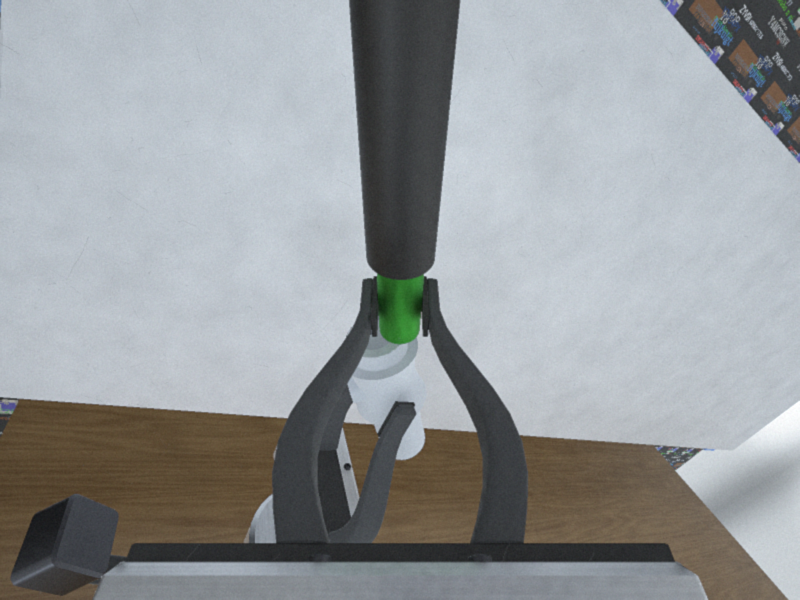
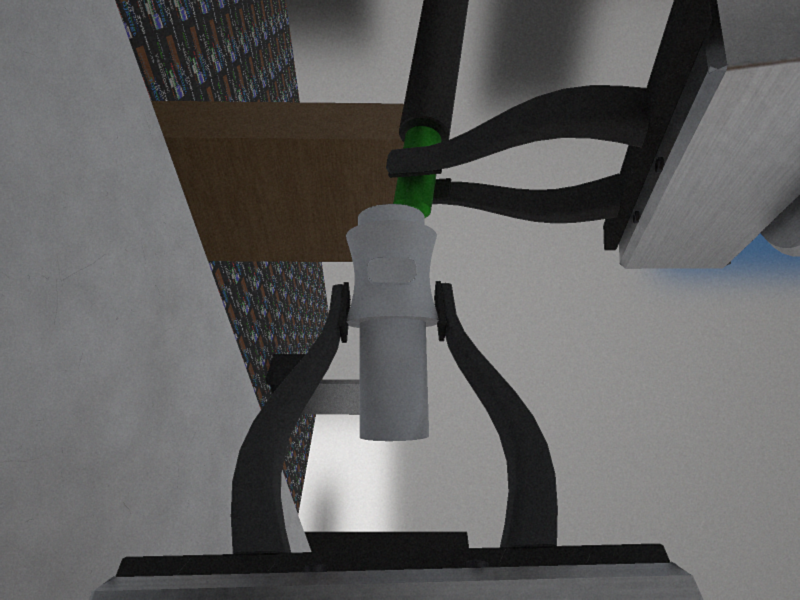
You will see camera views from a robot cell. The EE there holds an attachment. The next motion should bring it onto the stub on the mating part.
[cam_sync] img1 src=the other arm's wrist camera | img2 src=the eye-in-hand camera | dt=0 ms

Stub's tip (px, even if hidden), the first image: [399, 330]
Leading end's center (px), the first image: [374, 335]
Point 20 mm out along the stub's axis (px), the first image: [399, 357]
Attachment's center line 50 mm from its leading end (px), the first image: [392, 402]
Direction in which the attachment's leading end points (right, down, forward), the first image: [-0.15, -0.75, -0.64]
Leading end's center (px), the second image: [391, 218]
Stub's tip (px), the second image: [410, 213]
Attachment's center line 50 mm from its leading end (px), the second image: [393, 339]
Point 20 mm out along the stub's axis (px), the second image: [404, 255]
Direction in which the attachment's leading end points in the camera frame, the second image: [-0.02, -0.98, 0.20]
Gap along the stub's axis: 8.5 mm
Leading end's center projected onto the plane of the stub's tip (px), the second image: [394, 200]
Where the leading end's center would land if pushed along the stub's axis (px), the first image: [374, 323]

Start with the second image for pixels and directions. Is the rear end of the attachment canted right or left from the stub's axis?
Right

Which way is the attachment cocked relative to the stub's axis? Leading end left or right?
Left

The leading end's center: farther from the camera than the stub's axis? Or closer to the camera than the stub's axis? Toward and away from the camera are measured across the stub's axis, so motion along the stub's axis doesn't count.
Closer

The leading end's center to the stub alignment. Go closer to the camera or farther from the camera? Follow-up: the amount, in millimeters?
Farther, 8.6 mm

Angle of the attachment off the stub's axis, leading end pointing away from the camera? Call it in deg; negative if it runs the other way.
-6

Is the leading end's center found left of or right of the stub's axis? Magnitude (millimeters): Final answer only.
Left, 7.9 mm

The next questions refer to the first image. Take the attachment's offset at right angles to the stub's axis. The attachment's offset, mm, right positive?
-10.7 mm
